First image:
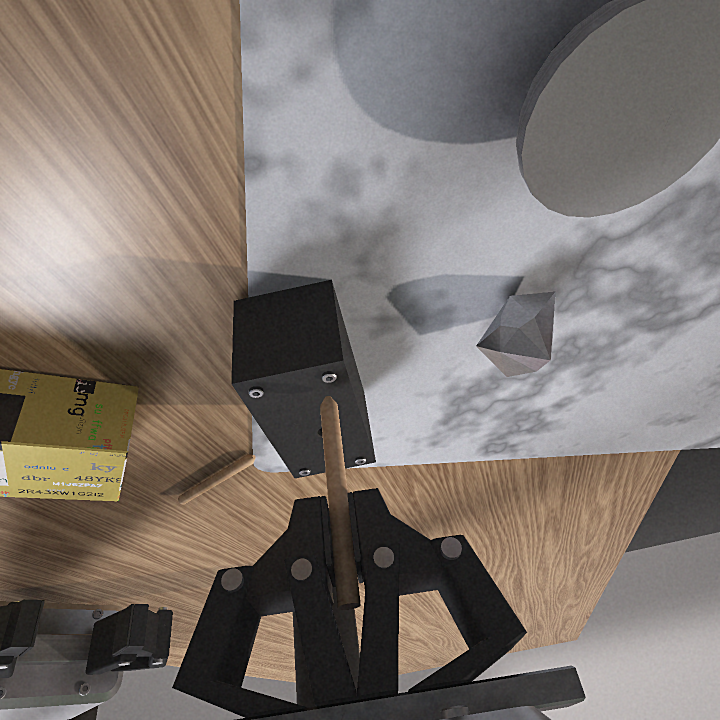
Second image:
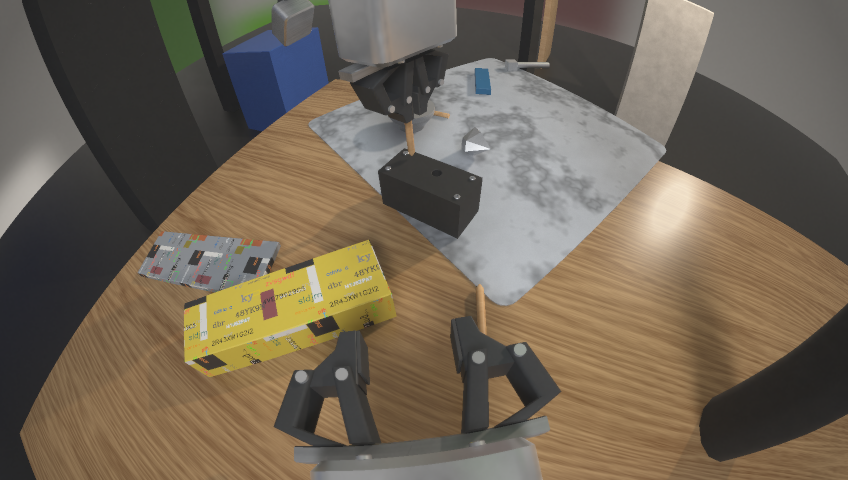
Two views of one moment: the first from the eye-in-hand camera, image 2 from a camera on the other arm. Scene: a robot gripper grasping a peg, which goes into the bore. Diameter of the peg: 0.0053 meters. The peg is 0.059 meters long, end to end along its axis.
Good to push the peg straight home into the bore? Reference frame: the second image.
No. Tilt the peg's tail end 2° to the right, pivoting on its tip. Shift the peg 18 mm to the right and 19 mm toward the viewer. Then slide it straight in.
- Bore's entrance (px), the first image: (327, 432)
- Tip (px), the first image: (328, 397)
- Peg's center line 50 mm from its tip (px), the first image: (345, 565)
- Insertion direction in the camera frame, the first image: [-0.14, -0.79, 0.60]
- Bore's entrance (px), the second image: (436, 172)
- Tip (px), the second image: (411, 155)
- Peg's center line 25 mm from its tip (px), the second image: (408, 126)
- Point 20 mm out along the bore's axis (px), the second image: (436, 150)
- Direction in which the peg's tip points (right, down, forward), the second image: [0.07, 0.64, 0.76]
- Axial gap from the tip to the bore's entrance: 3 mm
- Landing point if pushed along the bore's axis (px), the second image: (412, 158)
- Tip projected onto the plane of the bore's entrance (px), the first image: (327, 390)
